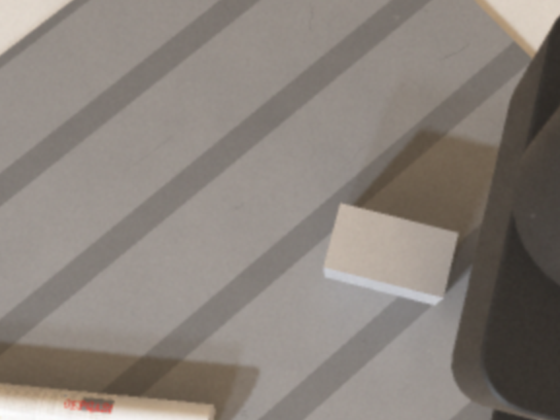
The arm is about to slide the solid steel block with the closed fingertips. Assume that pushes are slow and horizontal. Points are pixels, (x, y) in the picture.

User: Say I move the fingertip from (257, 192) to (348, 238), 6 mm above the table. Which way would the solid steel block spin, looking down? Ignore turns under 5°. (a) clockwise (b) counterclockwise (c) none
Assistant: c
